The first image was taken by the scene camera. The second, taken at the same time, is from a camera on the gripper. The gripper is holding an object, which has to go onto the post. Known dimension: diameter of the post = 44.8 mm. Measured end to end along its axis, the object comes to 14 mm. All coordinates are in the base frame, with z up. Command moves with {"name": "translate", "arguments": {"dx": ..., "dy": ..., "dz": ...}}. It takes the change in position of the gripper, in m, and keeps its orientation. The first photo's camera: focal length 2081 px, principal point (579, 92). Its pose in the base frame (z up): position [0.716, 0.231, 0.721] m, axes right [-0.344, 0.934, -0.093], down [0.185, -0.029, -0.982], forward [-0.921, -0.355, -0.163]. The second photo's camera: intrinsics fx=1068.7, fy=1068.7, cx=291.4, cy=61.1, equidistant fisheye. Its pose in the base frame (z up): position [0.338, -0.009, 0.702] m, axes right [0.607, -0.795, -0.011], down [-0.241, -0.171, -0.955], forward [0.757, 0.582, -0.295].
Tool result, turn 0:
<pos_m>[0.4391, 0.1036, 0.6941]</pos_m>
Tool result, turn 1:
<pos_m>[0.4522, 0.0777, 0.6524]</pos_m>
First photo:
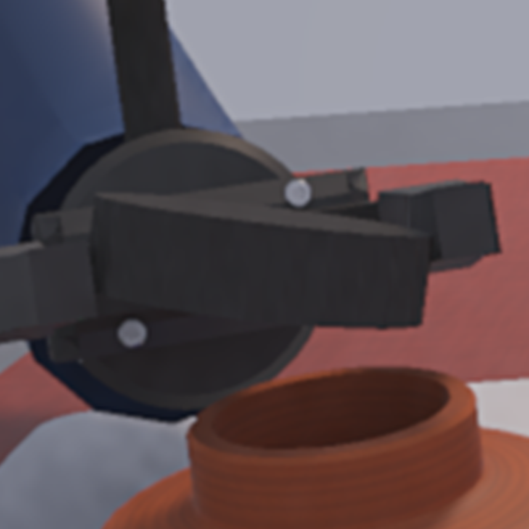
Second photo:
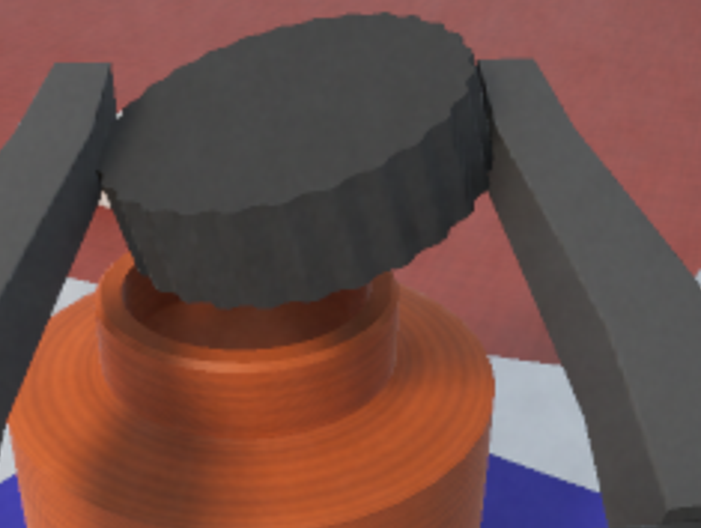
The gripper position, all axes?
[0.4522, 0.0777, 0.6524]

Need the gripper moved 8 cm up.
{"name": "translate", "arguments": {"dx": 0.0000, "dy": 0.0000, "dz": 0.0800}}

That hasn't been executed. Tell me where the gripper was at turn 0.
[0.4391, 0.1036, 0.6941]

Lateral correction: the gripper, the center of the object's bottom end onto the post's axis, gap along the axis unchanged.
{"name": "translate", "arguments": {"dx": -0.0022, "dy": 0.0099, "dz": 0.0000}}
